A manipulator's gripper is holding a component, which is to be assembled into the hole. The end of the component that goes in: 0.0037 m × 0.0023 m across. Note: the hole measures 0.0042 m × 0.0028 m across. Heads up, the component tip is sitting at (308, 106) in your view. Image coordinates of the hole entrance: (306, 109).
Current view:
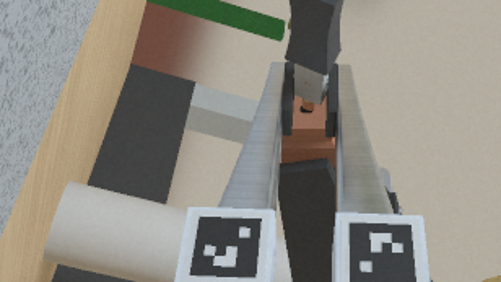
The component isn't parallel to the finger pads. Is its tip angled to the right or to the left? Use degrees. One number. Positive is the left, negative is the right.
1
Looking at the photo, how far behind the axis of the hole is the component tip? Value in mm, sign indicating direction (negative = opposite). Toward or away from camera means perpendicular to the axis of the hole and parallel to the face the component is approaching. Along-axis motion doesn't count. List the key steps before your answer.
Tip at (308, 106), hole at (306, 109)
Gap along the axis ≈ 19.6 mm
Pushed straight in, it lands at (306, 146)
Its miss has a component of 37.3 px toward the viewer
Scale that way ≈ 2.96 px/mm
Offset = 37.3 / 2.96 = 12.6 mm
Answer: -12.6
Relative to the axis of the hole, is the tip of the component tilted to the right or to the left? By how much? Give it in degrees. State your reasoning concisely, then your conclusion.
Tip at (308, 106)
30 mm back along its center line: (314, 36)
If it were straight, that would be at (312, 29)
The difference has a component of 2.8 px to the right
At about 4.5 px/mm, that's 2.8 / 4.5 = 0.6 mm
Its back end leans asin(0.6 / 30) = 1° that way, so its tip points to the left
Answer: 1 degree left
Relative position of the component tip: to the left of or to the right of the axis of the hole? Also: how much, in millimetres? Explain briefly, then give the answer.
Tip at (308, 106), hole at (306, 109)
Gap along the axis ≈ 19.6 mm
Pushed straight in, it lands at (306, 146)
Its miss has a component of 1.7 px to the right
Scale that way ≈ 3.49 px/mm
Offset = 1.7 / 3.49 = 0.5 mm
Answer: 0.5 mm right
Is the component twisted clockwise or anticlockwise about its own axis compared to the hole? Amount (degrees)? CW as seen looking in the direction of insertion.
Hard to tell from this view: probably between 53 degrees clockwise and 16 degrees clockwise. I'd look again from closer, or from another side.
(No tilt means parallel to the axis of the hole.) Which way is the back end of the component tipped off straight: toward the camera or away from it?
The back end is tipped toward the camera.
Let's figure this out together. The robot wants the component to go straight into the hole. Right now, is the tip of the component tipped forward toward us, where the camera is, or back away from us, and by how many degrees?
Back away from us, 4 degrees.
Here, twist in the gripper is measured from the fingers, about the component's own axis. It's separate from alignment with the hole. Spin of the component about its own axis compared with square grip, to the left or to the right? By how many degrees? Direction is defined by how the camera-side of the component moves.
Unclear from this view: probably between 31 degrees left and 6 degrees right. I'd look again from closer, or from another side.
